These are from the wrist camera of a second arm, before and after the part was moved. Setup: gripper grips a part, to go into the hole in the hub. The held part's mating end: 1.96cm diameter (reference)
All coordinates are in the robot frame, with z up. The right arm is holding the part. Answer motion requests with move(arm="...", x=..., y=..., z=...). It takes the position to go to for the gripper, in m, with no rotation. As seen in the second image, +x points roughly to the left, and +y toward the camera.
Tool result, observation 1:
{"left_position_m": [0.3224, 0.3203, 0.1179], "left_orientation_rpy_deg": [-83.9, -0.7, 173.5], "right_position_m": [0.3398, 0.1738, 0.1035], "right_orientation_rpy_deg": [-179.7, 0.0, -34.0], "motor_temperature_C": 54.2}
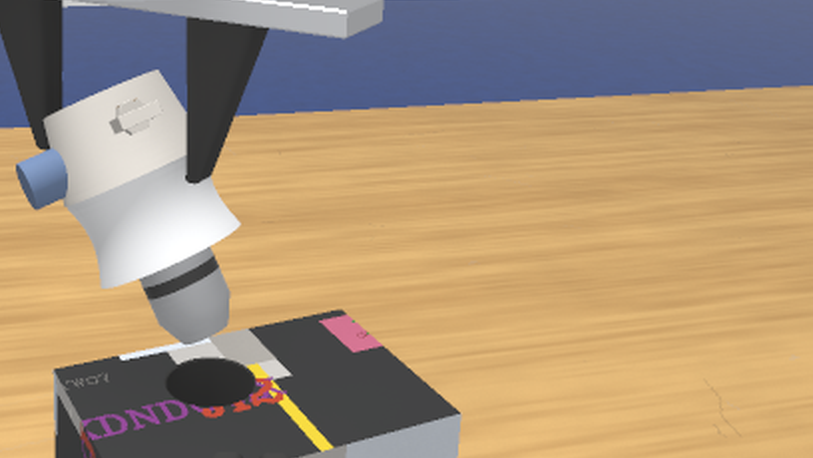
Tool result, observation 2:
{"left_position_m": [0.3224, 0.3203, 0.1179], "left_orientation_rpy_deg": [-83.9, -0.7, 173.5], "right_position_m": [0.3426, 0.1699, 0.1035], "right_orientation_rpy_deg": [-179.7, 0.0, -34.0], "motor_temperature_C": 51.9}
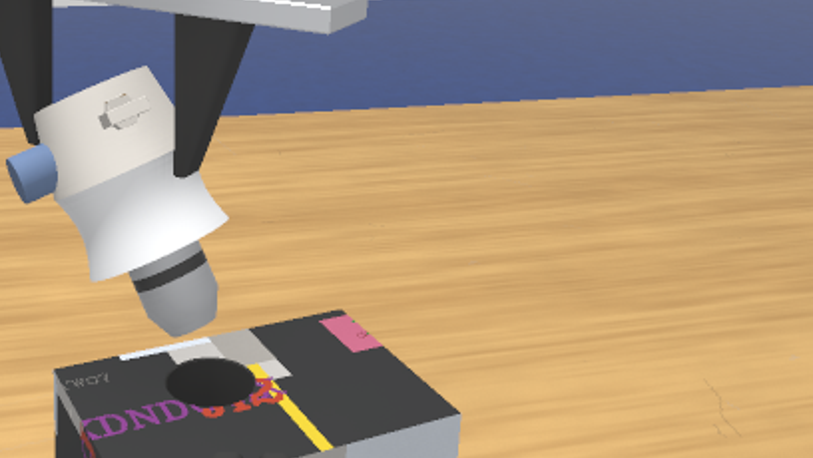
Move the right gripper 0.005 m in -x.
move(arm="right", x=0.3376, y=0.1699, z=0.1035)
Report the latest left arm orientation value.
[-83.9, -0.7, 173.5]
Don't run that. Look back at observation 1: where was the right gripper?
[0.3398, 0.1738, 0.1035]
